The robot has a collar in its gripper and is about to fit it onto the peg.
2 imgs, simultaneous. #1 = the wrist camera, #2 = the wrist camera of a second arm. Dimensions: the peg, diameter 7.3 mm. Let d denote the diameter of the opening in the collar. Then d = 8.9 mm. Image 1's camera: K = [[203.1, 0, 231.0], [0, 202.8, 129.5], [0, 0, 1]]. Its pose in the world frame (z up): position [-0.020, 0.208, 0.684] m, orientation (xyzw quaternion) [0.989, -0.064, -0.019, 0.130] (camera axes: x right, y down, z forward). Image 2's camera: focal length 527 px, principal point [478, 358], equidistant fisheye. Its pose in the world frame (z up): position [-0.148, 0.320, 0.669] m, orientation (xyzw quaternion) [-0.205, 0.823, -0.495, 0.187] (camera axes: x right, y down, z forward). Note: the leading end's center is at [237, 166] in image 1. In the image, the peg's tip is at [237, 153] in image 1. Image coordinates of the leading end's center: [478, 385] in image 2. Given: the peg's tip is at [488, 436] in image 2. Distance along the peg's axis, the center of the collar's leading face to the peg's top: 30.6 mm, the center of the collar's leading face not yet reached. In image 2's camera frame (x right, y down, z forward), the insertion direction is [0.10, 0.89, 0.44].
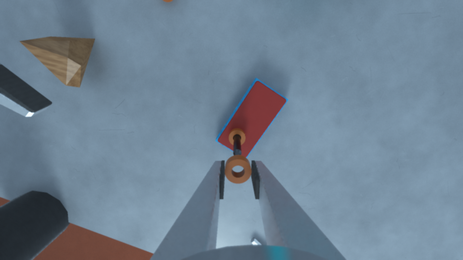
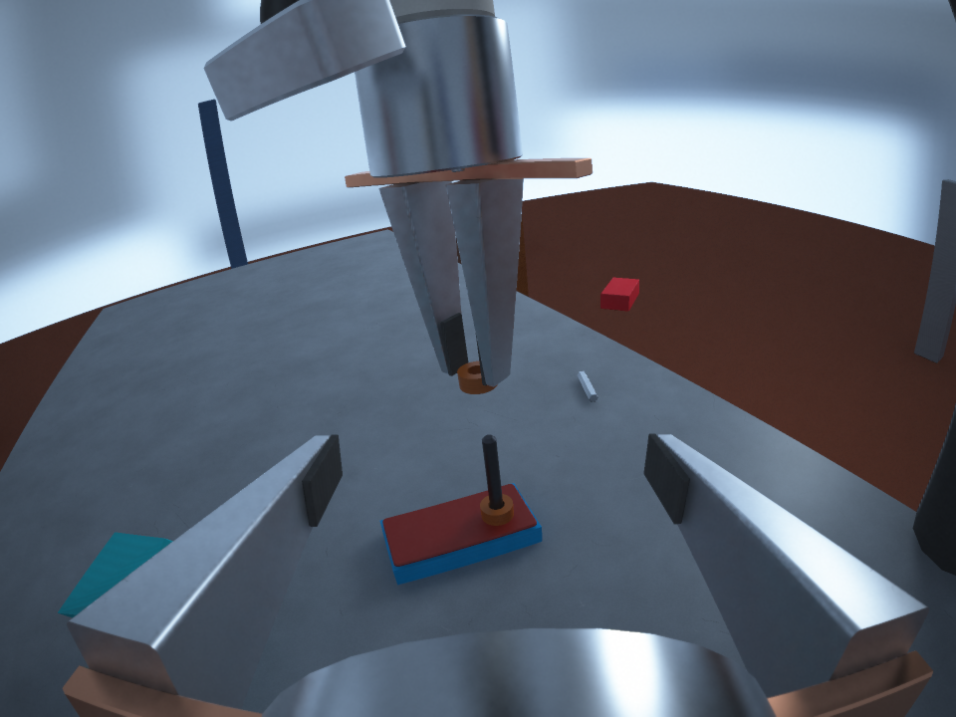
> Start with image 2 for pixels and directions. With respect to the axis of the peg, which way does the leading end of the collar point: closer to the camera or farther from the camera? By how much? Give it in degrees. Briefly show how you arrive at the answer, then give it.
Leading end at [478, 385]
10 mm back along its center line: [476, 365]
If it were straight, that would be at [476, 365]
The difference has a component of 0.2 px farther from the camera
At about 1.0 px/mm, that's 0.2 / 1.0 = 0.2 mm
Its back end leans asin(0.2 / 10) = 1° that way, so its leading end points closer to the camera
Answer: 1° closer

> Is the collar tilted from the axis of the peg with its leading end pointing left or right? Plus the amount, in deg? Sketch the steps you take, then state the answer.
Leading end at [478, 385]
10 mm back along its center line: [476, 365]
If it were straight, that would be at [476, 365]
The difference has a component of 0.3 px left
At about 2.21 px/mm, that's 0.3 / 2.21 = 0.1 mm
Its back end leans asin(0.1 / 10) = 1° that way, so its leading end points right
Answer: 1° right

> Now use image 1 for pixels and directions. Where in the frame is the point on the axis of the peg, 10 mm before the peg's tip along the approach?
[237, 158]

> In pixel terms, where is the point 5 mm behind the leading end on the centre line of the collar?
[237, 169]

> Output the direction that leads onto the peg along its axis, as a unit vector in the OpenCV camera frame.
[0.02, -0.26, 0.97]

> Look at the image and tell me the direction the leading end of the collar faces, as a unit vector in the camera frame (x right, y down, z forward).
[0.00, -0.26, 0.97]

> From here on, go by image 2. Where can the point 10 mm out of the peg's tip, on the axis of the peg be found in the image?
[486, 419]

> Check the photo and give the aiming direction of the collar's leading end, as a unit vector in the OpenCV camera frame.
[0.12, 0.90, 0.43]

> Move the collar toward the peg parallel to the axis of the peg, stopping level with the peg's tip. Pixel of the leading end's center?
[485, 439]

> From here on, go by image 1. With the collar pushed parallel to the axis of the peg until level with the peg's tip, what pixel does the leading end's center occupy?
[237, 151]
